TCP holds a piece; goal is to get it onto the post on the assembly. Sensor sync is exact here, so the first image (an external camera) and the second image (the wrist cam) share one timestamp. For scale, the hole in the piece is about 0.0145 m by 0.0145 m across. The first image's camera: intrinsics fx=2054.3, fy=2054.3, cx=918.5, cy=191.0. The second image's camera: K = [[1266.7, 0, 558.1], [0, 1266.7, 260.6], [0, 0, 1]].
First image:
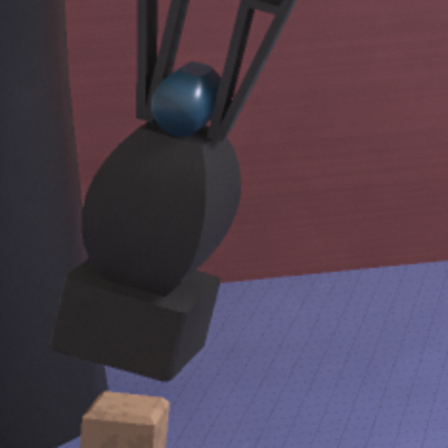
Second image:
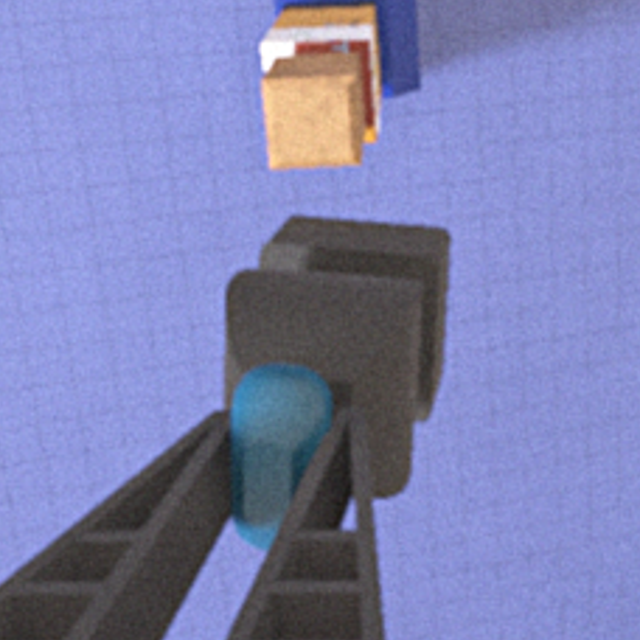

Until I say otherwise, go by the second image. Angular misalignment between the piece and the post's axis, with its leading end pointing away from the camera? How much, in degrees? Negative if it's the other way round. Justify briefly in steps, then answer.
If it were straight, the piece would be seen about 21° from end-on
It's seen about 21° from end-on
Its tail end leans 21 - 21 = 0°
Answer: 0

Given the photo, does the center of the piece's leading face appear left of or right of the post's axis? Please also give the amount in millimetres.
right, 11.7 mm

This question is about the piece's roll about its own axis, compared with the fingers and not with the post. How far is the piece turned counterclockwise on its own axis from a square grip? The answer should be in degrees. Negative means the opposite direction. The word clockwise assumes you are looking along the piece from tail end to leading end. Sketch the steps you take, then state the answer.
Across its leading end, its midline runs from [283, 292] to [447, 306]
Square in the fingers, that would run from [284, 300] to [447, 298]
So it's rolled about 6° clockwise
Answer: -6

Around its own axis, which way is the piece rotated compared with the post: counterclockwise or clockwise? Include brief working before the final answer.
Across its leading end, its midline runs from [283, 292] to [447, 306]
Matched to the post, that would run from [284, 300] to [447, 298]
So it's rolled about 6° clockwise
Answer: clockwise

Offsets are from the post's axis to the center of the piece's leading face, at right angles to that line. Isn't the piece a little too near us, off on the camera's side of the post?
No

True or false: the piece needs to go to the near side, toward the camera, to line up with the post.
True

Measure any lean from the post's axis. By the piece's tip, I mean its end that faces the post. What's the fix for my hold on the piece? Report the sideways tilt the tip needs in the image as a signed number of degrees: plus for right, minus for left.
-8°

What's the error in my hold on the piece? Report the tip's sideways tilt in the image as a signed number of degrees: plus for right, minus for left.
8°
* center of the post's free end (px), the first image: [127, 403]
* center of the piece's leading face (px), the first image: [128, 346]
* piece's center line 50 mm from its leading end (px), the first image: [182, 126]
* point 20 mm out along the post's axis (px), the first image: [135, 308]
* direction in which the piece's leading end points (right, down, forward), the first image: [-0.31, 0.92, 0.23]
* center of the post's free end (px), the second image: [311, 125]
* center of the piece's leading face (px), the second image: [365, 299]
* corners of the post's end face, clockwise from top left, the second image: [270, 90], [346, 86], [352, 159], [277, 163]
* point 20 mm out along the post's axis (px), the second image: [302, 158]
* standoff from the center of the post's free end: 2.2 mm
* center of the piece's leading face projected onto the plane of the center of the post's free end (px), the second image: [366, 294]
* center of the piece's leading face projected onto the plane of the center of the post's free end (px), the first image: [128, 356]

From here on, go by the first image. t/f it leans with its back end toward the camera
true

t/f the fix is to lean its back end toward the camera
false
